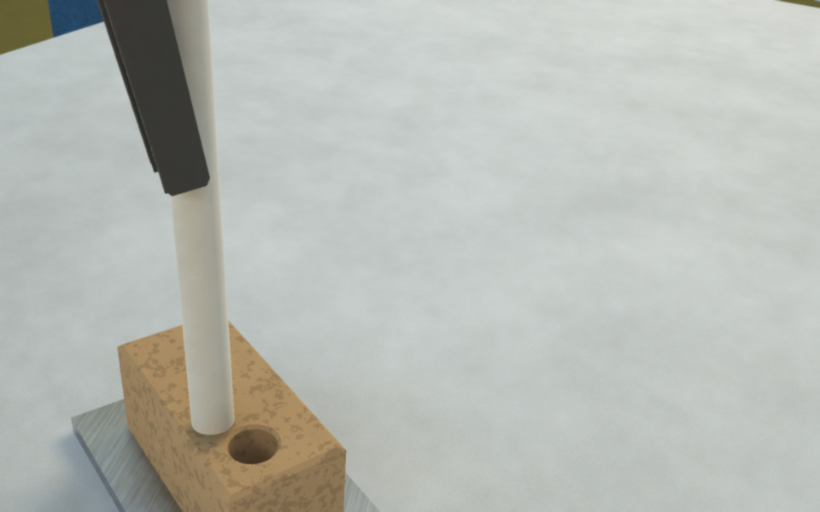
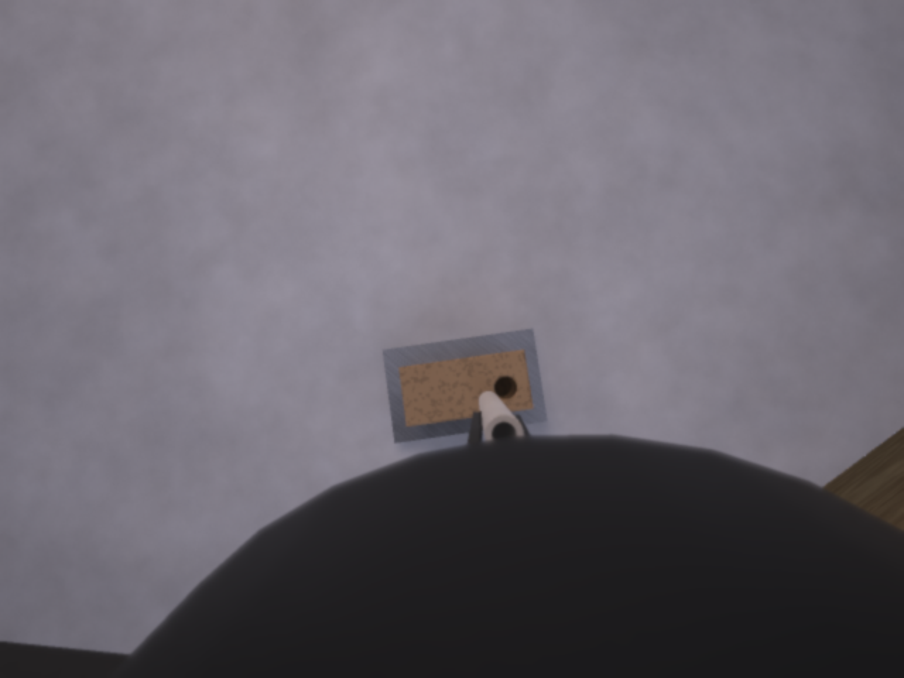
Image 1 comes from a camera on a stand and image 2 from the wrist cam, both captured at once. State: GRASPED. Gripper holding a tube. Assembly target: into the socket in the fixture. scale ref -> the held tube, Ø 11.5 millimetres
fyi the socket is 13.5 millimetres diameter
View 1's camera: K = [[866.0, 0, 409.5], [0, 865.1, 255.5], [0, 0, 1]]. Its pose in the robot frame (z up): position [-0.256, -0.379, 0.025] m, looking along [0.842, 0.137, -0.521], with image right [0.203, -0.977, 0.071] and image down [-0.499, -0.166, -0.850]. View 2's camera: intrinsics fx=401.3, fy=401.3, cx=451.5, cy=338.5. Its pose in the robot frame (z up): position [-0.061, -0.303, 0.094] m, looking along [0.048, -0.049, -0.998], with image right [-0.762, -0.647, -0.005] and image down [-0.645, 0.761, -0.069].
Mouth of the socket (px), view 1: (252, 443)
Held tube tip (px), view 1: (213, 420)
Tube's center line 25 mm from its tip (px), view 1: (207, 346)
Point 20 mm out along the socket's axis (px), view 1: (251, 386)
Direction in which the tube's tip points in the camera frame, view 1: [-0.05, 0.87, 0.49]
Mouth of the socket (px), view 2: (505, 387)
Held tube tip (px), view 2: (488, 401)
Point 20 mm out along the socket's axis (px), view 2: (510, 389)
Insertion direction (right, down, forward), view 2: [0.01, 0.07, 1.00]
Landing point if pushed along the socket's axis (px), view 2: (488, 400)
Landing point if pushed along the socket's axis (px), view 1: (213, 427)
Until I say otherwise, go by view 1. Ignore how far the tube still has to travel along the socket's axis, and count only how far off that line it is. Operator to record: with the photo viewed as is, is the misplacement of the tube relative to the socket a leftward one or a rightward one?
Leftward
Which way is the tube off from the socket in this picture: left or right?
left
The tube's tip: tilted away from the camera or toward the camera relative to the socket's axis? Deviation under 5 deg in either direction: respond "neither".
neither
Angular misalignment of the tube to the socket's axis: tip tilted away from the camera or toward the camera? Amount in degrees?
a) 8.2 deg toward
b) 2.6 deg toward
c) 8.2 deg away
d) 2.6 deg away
b
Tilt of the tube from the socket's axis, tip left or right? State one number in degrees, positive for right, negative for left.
0.7
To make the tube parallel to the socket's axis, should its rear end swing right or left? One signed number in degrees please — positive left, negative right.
-0.7
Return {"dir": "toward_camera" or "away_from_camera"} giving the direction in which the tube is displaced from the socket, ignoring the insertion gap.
{"dir": "away_from_camera"}
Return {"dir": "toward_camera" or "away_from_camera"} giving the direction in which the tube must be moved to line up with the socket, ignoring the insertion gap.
{"dir": "toward_camera"}
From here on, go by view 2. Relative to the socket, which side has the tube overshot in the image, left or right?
Left
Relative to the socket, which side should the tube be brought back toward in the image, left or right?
Right
